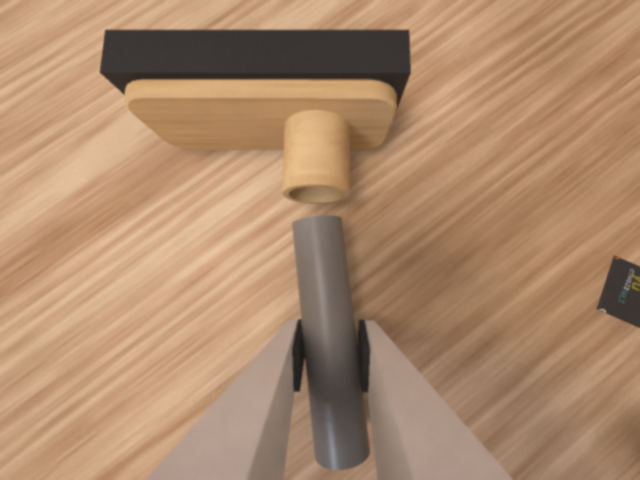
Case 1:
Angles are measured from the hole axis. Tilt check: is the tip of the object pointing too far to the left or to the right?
left
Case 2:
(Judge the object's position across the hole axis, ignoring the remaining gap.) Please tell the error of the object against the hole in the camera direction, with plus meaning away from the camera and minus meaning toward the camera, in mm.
+8 mm
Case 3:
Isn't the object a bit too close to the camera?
No
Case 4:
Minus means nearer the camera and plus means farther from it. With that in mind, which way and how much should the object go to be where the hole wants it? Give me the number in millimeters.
-8 mm
